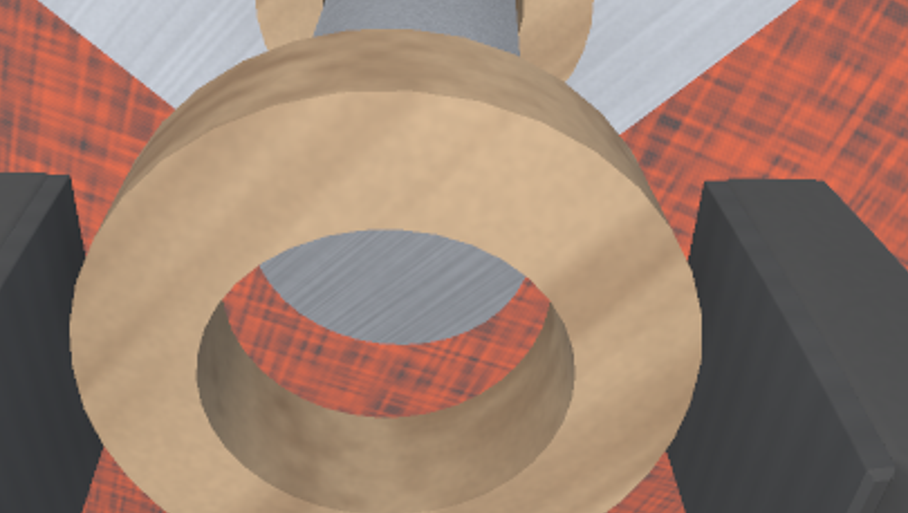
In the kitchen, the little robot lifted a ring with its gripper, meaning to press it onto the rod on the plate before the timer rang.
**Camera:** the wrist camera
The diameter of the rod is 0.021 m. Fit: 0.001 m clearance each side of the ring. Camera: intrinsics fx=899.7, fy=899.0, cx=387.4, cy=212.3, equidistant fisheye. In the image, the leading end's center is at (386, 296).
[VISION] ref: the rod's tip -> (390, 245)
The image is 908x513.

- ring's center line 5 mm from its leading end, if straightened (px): (379, 348)
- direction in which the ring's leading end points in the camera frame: [0.00, -0.50, 0.86]
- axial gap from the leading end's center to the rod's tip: 5.6 mm
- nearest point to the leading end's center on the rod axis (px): (383, 296)
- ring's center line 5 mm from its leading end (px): (385, 341)
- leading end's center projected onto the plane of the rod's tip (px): (393, 245)
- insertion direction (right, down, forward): [0.09, -0.61, 0.79]

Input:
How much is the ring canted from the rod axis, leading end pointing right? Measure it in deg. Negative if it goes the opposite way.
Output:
-4
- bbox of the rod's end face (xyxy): [250, 125, 532, 344]

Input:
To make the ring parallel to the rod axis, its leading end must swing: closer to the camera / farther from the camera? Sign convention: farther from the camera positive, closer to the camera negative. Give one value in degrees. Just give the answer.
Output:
-8

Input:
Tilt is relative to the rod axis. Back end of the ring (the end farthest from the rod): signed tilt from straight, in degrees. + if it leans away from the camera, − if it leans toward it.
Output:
-8°
